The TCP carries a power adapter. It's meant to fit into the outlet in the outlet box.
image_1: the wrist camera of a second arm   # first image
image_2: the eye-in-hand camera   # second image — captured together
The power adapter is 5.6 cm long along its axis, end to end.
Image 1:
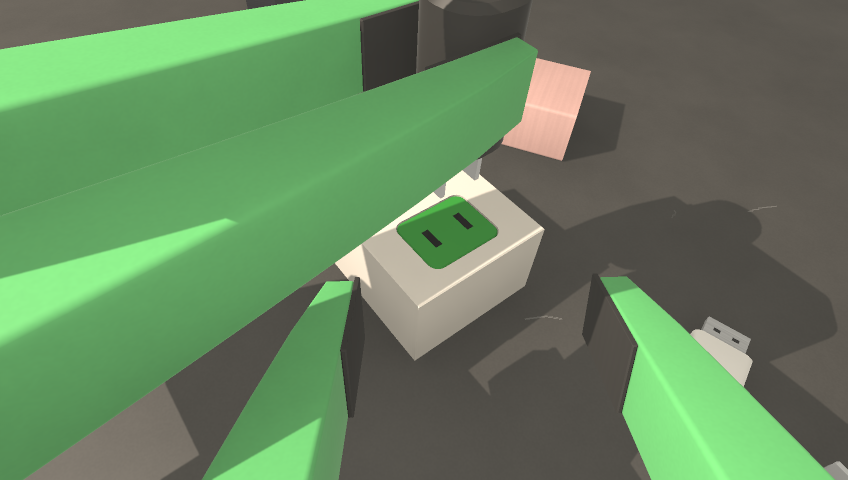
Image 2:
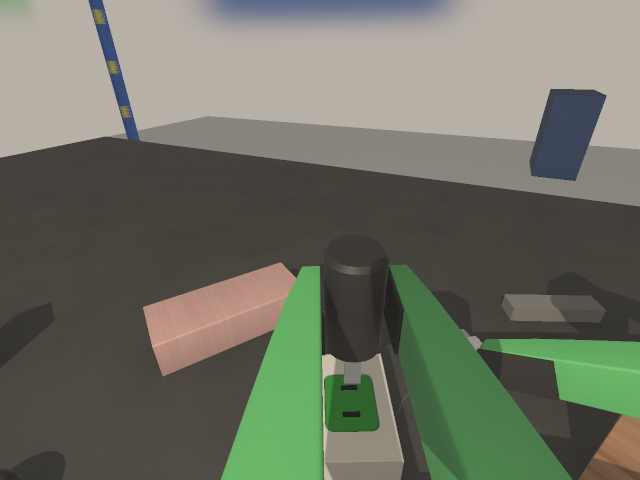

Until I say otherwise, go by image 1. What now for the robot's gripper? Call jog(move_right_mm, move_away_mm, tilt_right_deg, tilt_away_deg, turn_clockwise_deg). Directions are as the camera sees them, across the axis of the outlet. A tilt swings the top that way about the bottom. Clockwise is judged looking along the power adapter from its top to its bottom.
jog(0.3, -0.3, 0, 0, 0)
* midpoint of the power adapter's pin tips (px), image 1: (452, 183)
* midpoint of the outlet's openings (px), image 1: (447, 229)
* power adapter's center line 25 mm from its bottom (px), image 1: (461, 109)
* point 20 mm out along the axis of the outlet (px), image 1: (453, 183)
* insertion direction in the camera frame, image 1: [-0.05, 0.65, 0.76]
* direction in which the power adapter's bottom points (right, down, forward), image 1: [-0.05, 0.65, 0.76]
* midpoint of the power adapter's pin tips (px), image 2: (350, 369)
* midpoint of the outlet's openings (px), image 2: (350, 400)
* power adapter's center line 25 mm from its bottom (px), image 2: (352, 322)
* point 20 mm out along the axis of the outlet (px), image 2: (351, 368)
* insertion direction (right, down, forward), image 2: [0.01, 0.88, 0.48]
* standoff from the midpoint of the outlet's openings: 19.6 mm
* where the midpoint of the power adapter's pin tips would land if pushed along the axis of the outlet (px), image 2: (349, 400)
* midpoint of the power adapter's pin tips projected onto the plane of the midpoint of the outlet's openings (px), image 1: (446, 228)
